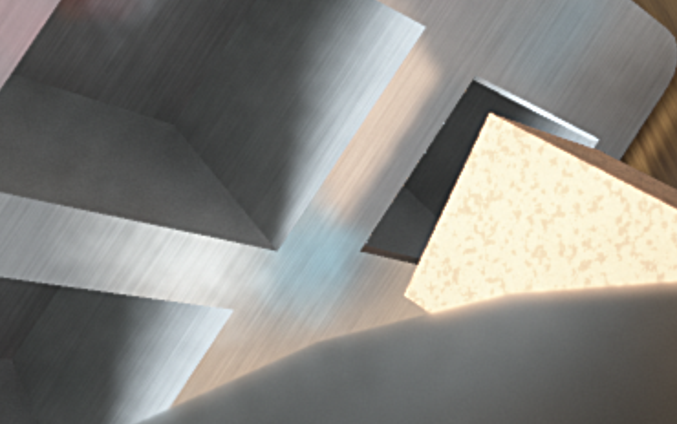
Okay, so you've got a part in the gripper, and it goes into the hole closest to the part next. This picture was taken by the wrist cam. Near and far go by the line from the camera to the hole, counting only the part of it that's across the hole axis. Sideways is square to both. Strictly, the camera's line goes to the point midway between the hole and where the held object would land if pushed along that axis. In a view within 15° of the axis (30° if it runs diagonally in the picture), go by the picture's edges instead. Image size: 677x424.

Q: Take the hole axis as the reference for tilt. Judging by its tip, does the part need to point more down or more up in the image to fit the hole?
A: up
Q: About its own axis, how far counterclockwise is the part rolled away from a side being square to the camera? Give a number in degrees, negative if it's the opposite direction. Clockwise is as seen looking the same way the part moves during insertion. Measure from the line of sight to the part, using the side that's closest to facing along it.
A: +12
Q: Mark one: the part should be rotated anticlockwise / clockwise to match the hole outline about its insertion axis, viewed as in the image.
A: clockwise
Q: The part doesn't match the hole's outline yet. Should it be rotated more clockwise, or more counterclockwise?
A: It should be rotated more clockwise.
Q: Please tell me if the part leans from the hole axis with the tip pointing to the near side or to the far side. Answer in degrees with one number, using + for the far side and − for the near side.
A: -5
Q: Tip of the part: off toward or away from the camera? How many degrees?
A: Toward, 5°
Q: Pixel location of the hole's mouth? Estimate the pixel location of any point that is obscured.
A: (491, 190)
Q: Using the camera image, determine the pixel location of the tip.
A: (510, 215)
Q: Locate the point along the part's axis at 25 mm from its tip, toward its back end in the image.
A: (607, 271)
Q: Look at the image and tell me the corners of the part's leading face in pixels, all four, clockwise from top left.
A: (489, 113), (597, 149), (527, 299), (404, 295)
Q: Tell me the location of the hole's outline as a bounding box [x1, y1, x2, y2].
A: [367, 81, 594, 280]
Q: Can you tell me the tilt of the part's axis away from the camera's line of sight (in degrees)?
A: 54°
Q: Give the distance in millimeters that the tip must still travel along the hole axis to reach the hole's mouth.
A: 8.2 mm
